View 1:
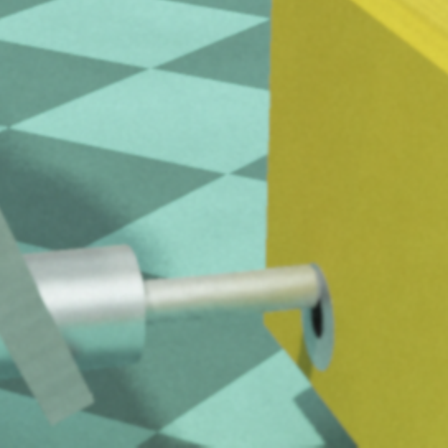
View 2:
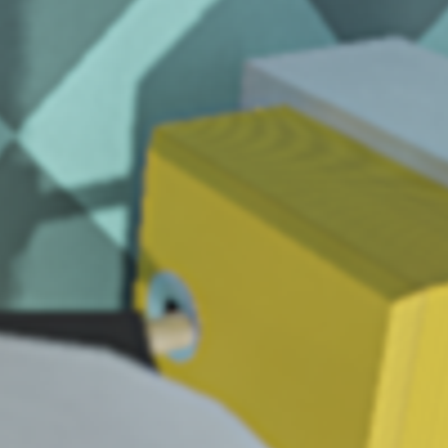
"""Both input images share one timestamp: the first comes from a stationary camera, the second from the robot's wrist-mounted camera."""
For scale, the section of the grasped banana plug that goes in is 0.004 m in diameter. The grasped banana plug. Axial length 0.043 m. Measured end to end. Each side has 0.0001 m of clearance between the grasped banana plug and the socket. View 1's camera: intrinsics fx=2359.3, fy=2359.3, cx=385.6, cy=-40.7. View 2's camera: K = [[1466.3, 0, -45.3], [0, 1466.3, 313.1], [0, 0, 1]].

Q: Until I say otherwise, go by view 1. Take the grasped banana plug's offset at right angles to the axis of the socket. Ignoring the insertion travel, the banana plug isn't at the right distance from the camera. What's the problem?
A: It's too close to the camera.
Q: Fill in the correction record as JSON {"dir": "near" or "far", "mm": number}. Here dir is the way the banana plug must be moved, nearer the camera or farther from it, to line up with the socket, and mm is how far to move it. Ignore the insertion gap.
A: {"dir": "far", "mm": 1.1}
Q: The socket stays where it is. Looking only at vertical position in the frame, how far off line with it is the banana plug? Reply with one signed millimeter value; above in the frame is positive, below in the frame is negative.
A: +2.9 mm
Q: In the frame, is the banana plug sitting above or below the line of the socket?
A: Above
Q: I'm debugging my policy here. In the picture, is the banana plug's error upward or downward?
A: Upward
